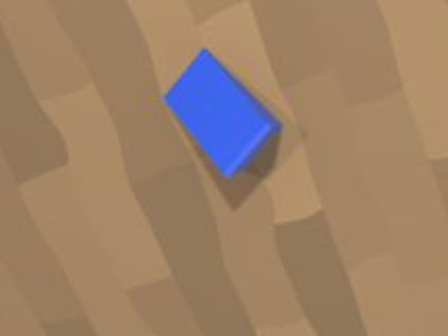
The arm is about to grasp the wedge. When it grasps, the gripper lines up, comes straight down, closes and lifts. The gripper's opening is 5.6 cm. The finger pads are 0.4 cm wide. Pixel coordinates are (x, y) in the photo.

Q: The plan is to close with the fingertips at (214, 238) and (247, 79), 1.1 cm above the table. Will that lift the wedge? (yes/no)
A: yes
